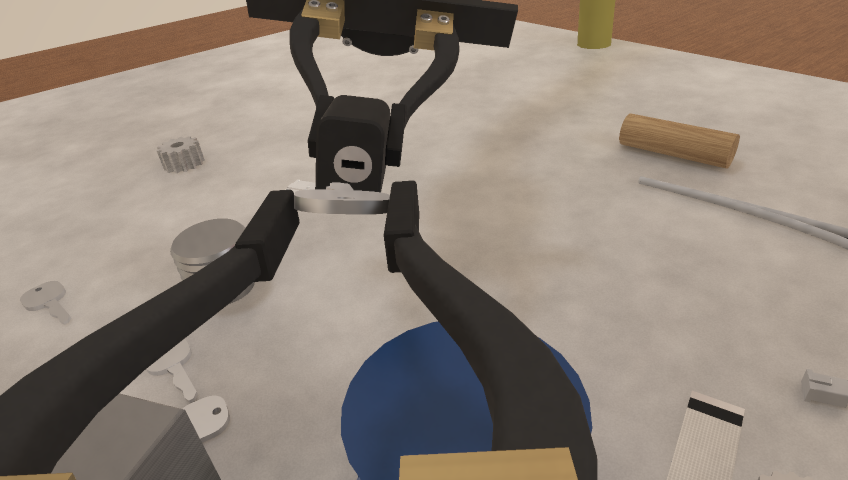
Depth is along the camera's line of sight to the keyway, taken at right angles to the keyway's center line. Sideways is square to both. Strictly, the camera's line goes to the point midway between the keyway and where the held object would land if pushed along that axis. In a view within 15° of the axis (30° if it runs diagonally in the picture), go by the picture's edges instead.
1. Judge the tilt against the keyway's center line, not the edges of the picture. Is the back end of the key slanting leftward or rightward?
It slants rightward.

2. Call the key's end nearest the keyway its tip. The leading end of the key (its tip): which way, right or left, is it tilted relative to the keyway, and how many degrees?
Left, 4°

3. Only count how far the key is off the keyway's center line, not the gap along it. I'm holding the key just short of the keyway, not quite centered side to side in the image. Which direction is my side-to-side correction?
Rightward.

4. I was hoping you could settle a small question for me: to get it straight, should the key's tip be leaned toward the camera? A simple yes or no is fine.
Yes

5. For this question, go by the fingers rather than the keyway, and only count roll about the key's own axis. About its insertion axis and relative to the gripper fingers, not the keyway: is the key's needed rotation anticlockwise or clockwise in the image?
anticlockwise
